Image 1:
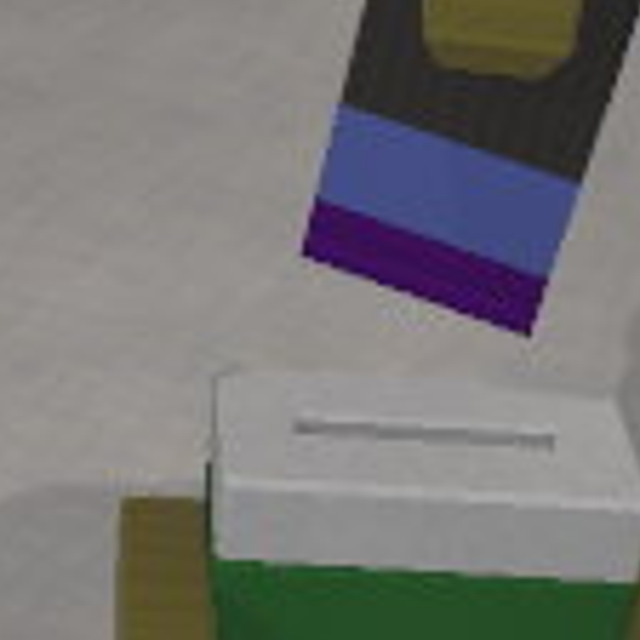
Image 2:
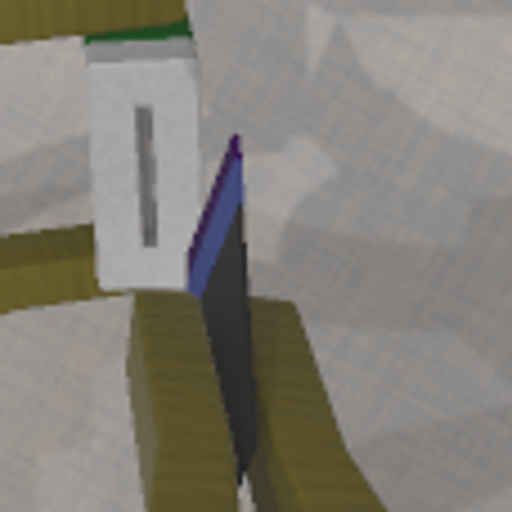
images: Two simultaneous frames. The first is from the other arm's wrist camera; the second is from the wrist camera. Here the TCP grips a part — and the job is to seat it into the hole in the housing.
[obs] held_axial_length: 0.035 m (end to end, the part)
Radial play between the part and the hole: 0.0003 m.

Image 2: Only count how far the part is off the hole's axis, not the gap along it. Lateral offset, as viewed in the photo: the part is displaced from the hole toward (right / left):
Right
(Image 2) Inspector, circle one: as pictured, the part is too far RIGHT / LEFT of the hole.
Right
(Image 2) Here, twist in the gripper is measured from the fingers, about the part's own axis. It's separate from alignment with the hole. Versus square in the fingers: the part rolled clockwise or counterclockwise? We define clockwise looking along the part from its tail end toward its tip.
clockwise
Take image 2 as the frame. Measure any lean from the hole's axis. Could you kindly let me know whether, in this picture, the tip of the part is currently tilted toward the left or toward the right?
The tip is tilted toward the right.
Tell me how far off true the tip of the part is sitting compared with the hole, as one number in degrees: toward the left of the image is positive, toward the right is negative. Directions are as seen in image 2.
-5.0°
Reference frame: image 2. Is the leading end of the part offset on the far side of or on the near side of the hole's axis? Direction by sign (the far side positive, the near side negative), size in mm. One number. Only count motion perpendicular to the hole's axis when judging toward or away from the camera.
-0.2
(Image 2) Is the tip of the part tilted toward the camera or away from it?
toward
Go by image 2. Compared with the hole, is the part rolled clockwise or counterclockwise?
clockwise
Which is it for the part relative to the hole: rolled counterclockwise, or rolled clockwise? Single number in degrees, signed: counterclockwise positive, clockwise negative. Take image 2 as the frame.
-19.4
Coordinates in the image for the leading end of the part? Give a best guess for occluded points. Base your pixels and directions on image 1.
(413, 293)
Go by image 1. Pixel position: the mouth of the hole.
(428, 430)
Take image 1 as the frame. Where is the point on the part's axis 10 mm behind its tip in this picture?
(459, 141)
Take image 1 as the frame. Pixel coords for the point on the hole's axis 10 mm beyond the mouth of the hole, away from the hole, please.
(453, 269)
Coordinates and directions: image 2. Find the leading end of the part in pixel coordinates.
(212, 196)
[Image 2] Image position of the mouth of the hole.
(147, 179)
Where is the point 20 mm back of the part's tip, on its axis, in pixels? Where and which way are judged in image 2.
(217, 355)
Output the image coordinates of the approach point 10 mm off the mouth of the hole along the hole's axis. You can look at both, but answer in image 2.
(154, 237)
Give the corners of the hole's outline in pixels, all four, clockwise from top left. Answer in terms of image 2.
(137, 109), (151, 108), (158, 248), (144, 248)
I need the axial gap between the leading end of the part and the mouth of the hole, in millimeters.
5.0 mm
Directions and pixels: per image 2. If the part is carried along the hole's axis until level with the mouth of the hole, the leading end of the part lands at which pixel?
(207, 169)
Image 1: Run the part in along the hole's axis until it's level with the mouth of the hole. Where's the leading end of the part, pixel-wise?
(402, 368)
